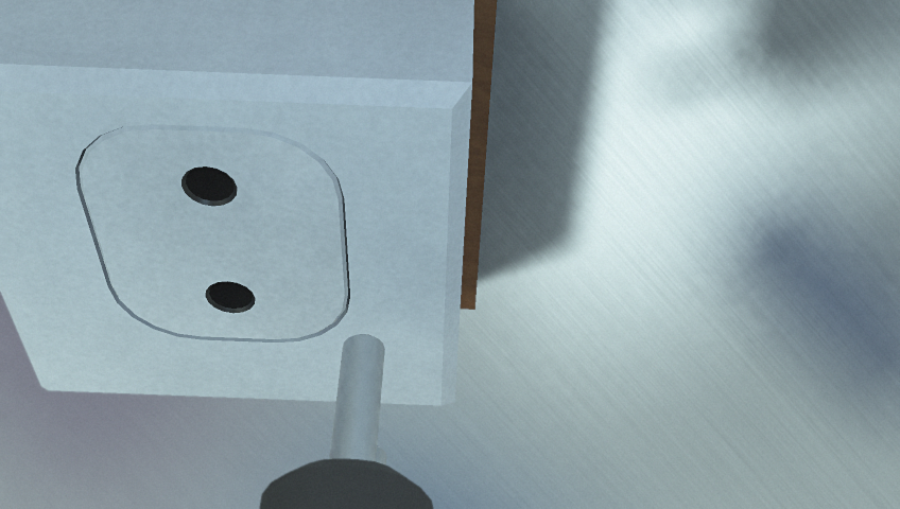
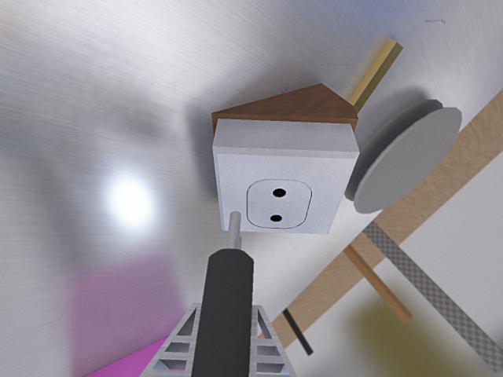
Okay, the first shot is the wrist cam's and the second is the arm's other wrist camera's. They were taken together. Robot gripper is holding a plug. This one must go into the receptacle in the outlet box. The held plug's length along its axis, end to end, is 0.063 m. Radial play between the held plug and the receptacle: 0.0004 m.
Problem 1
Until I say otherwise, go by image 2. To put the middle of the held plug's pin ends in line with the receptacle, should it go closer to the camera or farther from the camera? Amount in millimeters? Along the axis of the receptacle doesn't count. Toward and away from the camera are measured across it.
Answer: farther, 6 mm
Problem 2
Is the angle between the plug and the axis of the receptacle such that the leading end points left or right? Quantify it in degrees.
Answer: 0°
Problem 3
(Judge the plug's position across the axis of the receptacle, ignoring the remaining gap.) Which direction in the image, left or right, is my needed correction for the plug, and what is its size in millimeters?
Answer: Right, 18 mm
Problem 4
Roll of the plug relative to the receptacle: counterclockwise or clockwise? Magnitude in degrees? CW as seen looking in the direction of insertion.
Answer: 0°
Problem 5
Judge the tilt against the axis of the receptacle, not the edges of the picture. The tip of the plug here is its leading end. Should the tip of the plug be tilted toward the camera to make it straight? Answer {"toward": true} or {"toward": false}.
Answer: {"toward": false}
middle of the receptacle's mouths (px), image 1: [220, 245]
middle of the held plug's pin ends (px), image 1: [366, 401]
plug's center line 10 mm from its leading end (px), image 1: [358, 478]
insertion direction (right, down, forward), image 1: [0.03, -0.74, 0.67]
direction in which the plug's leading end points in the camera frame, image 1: [0.02, -0.70, 0.71]
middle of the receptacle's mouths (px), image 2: [277, 206]
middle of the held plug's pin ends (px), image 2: [236, 226]
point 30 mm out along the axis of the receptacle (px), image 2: [279, 264]
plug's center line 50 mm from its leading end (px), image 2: [223, 365]
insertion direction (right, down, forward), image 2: [0.03, -0.74, 0.67]
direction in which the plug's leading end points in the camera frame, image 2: [0.03, -0.79, 0.62]
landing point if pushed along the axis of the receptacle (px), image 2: [239, 196]
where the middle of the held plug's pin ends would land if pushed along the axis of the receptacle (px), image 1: [377, 286]
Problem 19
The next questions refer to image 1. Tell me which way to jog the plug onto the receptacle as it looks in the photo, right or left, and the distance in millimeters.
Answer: Left, 19 millimeters
